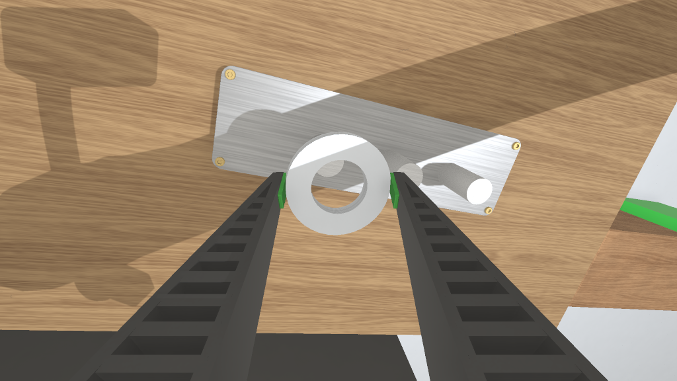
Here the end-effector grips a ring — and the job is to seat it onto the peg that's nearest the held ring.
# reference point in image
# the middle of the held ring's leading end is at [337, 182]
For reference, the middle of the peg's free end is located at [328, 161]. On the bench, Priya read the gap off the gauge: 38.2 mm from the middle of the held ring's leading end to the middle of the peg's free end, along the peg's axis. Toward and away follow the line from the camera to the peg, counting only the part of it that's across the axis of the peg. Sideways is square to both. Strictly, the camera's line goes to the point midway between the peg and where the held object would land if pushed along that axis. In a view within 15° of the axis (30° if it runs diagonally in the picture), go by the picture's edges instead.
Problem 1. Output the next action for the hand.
It's lined up and straight, so push it straight on.
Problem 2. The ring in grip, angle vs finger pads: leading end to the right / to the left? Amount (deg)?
Left, 10°
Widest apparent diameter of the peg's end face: 32 px
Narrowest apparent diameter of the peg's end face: 30 px
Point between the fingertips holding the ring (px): [338, 178]
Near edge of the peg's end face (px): [321, 147]
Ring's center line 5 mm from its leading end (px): [339, 186]
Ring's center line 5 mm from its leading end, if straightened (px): [338, 186]
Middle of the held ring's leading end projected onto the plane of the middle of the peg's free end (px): [326, 161]
